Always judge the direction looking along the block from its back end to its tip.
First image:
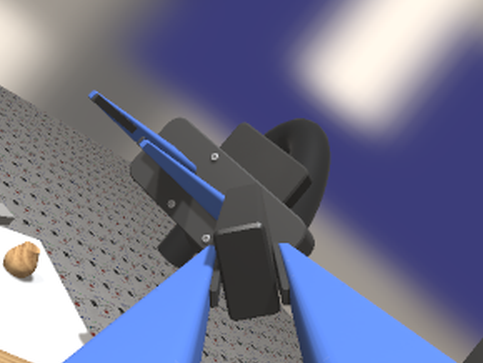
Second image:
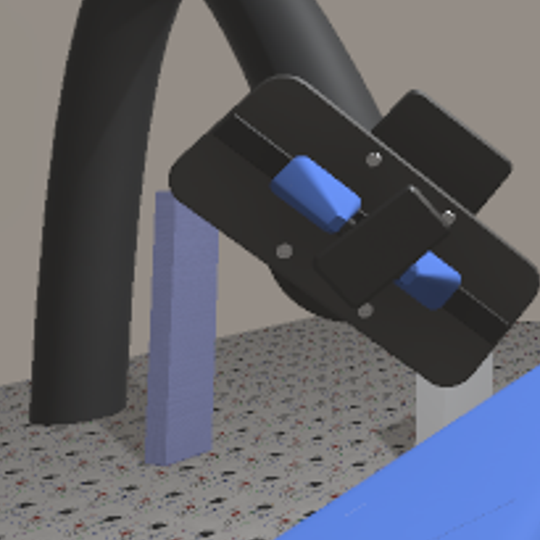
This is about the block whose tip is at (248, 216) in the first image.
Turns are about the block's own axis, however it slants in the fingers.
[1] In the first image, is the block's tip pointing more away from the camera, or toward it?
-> away

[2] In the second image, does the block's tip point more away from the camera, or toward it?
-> toward

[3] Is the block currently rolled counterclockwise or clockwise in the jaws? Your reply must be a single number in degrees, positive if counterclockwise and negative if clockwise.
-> 9
